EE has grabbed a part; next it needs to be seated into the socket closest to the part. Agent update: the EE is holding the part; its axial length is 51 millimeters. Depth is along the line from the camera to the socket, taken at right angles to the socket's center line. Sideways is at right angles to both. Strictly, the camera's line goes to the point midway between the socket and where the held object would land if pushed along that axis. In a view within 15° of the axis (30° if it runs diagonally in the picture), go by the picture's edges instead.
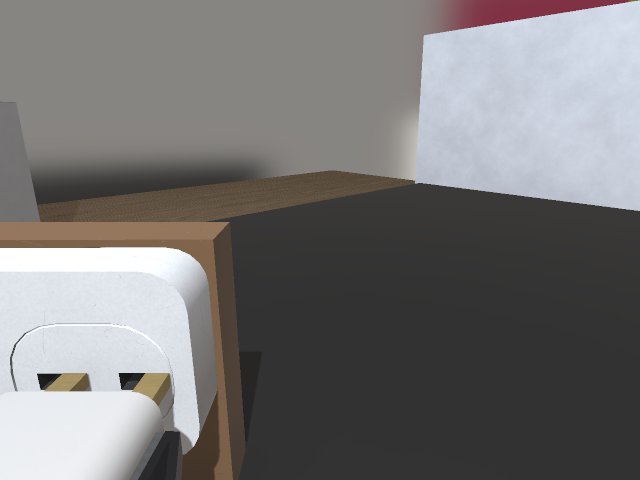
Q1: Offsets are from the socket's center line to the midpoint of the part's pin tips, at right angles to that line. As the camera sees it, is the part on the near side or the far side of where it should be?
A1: the near side
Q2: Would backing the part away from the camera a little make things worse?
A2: No
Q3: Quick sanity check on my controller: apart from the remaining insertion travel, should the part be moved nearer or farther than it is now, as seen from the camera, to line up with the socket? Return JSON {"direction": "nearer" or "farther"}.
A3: {"direction": "farther"}
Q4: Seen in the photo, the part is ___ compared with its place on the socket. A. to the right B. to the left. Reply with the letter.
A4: A
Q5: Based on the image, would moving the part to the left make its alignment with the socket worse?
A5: No
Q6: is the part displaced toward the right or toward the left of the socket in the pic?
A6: toward the right
